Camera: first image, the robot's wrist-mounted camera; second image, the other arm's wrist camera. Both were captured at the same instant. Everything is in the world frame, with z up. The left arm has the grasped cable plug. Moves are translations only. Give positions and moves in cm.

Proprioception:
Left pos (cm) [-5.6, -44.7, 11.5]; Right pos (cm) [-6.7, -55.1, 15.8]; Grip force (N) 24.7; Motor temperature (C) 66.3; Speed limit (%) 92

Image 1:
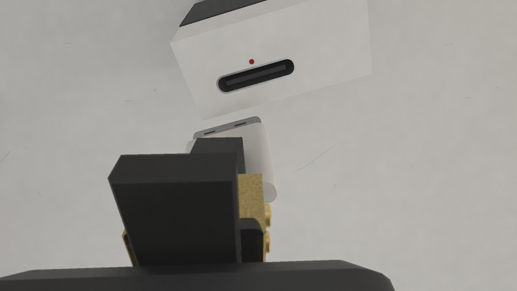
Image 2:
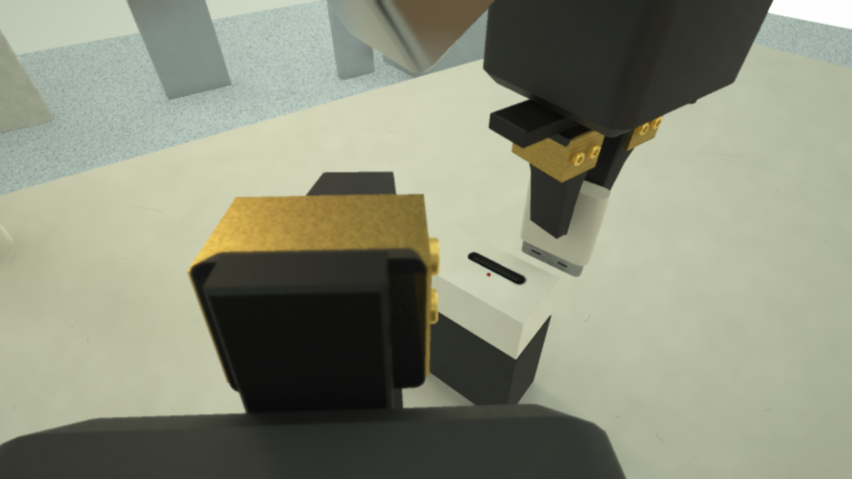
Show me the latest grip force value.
24.7 N
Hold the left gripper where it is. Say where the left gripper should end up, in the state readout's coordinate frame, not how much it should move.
[-5.6, -44.7, 11.5]
